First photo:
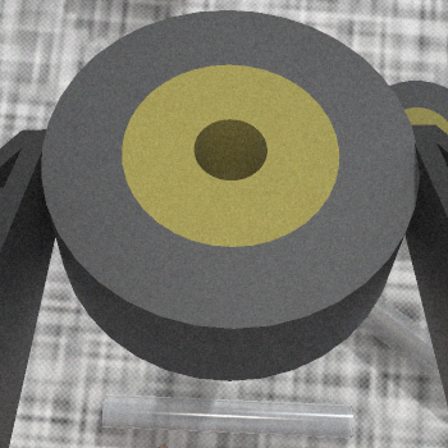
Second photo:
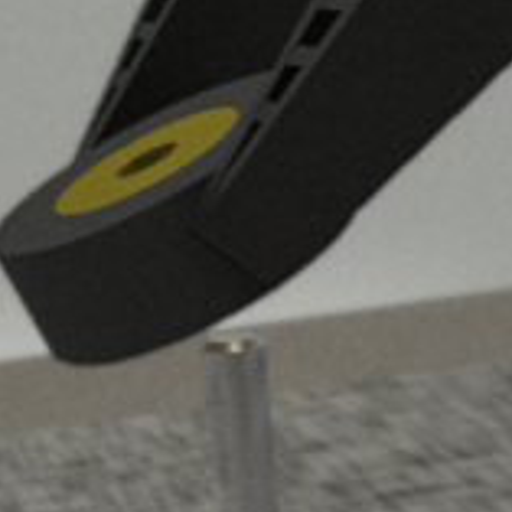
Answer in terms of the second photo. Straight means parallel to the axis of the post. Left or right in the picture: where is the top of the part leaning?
Left
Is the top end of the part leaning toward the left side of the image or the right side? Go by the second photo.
Left side
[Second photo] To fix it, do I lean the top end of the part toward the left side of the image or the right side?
Right side
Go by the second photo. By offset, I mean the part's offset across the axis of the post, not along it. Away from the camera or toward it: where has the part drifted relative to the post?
Toward it
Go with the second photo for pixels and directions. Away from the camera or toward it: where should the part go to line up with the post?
Away from it
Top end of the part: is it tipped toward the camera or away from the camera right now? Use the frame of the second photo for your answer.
toward
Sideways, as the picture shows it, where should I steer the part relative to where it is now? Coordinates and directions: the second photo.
Further right
